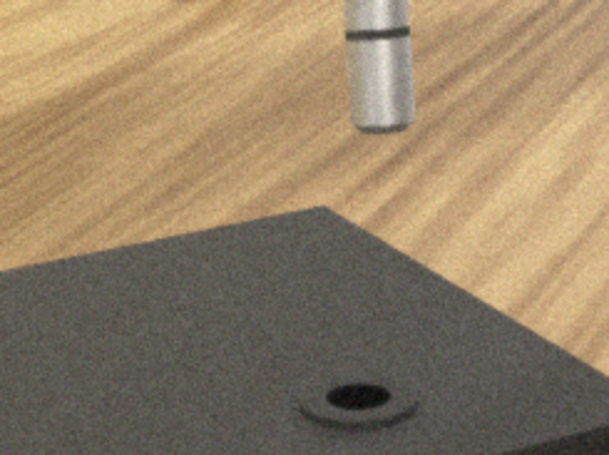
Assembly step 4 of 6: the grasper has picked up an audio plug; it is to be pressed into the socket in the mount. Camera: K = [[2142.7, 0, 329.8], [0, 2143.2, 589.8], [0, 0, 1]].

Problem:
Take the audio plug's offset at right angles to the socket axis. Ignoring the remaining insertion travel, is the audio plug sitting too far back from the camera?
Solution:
No.

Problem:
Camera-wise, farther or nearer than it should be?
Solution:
Nearer

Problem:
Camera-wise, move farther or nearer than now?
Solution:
Farther

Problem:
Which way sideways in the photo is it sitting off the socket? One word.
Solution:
right

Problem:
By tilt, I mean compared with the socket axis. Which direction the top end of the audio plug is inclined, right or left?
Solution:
It is inclined to the left.

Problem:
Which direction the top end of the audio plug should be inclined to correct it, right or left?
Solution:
It should be inclined to the right.

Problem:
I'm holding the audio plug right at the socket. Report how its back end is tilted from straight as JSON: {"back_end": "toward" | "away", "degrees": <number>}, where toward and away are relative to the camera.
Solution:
{"back_end": "away", "degrees": 11}
